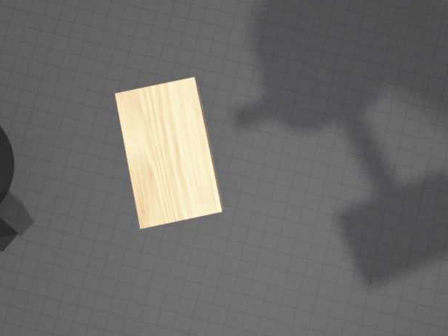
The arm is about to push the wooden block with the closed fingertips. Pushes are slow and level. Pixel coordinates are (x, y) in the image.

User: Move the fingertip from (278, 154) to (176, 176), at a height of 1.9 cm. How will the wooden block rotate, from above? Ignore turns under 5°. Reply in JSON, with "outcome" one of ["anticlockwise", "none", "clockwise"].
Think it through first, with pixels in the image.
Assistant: In the image, it goes mostly left.
The center of mass is at (171, 153).
The push's line passes below the center of mass.
Pushing left, below the center of mass, turns it clockwise.
Answer: {"outcome": "clockwise"}
